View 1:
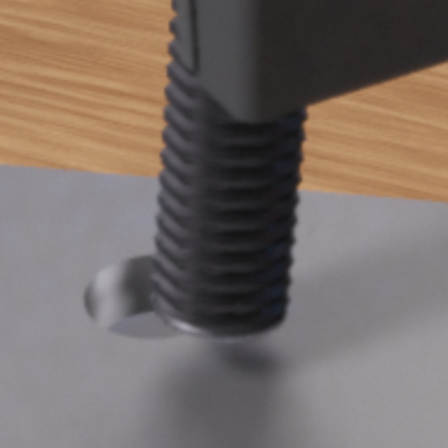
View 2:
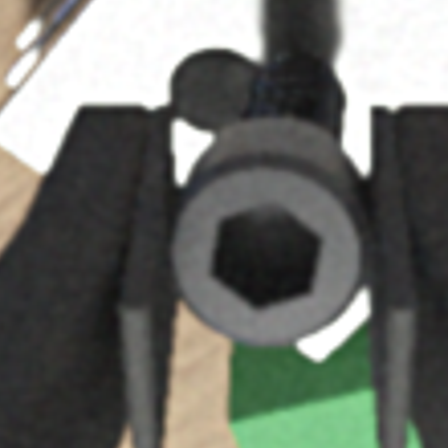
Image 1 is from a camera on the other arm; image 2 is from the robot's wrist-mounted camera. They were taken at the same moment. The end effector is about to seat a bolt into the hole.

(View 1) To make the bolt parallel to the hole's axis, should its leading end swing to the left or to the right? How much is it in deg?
Right, 8°
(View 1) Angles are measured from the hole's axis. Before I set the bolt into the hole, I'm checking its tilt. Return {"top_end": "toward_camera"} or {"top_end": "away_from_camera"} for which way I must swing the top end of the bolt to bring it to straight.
{"top_end": "toward_camera"}
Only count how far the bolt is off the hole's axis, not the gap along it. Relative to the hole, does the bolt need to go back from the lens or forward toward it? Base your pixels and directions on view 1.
Back from the lens, 8.5 mm.
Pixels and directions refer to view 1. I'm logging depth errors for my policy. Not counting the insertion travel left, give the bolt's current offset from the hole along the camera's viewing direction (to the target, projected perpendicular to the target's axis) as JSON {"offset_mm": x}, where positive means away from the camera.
{"offset_mm": -8.5}
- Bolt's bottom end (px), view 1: (219, 311)
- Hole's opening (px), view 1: (156, 295)
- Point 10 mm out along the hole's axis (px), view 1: (148, 201)
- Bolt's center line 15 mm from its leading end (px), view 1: (232, 151)
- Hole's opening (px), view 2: (217, 91)
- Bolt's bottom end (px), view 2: (299, 98)
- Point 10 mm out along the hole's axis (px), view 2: (213, 130)
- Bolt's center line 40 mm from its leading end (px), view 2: (273, 220)
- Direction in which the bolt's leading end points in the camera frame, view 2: [0.07, -0.32, 0.94]
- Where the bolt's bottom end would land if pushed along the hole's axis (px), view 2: (299, 83)
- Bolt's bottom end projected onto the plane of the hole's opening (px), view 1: (221, 349)
